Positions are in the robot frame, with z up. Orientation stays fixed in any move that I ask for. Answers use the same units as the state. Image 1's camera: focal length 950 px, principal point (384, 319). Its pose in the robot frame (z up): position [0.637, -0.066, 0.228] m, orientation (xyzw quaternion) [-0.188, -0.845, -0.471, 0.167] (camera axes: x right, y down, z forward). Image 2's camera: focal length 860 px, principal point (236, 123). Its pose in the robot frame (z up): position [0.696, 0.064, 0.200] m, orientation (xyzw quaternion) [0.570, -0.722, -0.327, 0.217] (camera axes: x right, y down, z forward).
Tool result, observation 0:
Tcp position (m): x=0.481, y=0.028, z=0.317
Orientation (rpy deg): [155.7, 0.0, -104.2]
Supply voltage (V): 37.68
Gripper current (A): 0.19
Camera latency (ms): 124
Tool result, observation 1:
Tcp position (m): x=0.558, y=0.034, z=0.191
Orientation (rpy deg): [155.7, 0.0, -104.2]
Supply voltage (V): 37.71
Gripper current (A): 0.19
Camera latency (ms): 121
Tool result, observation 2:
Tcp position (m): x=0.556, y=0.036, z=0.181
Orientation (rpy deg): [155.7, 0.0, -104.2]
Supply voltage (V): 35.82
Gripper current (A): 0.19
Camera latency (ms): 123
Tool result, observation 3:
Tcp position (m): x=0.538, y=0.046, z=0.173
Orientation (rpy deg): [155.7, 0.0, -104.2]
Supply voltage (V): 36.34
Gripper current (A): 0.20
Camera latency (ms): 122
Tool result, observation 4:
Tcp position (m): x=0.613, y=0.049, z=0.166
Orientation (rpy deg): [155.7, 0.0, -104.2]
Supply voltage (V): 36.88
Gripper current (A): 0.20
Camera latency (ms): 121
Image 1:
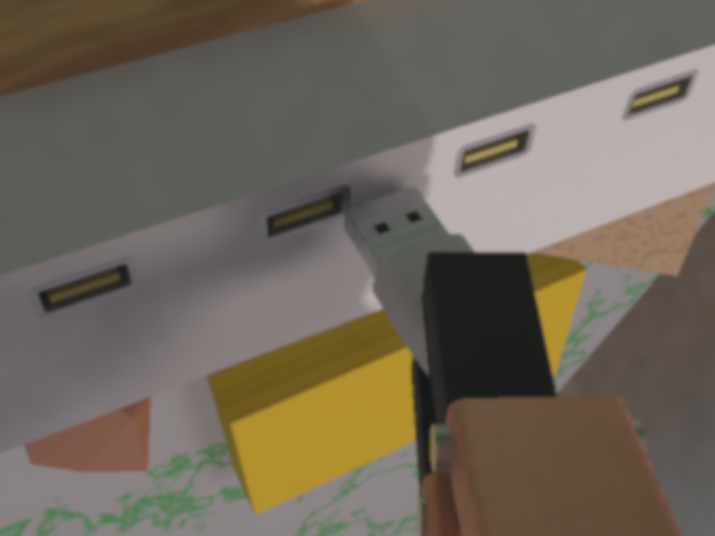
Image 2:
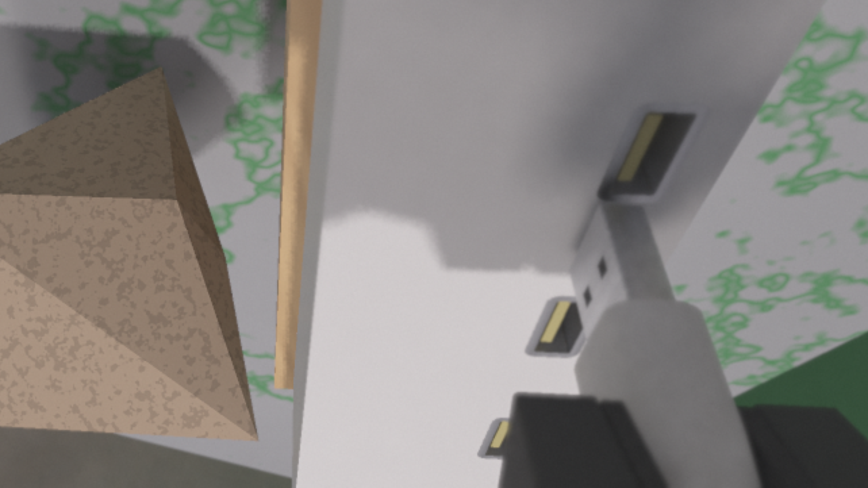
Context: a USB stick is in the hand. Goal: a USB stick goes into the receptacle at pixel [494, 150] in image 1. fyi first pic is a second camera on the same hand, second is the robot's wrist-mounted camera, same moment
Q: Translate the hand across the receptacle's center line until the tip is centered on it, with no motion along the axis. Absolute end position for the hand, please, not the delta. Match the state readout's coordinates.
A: x=0.592, y=0.053, z=0.166

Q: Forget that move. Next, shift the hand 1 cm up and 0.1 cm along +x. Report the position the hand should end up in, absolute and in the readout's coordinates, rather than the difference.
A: x=0.614, y=0.049, z=0.176
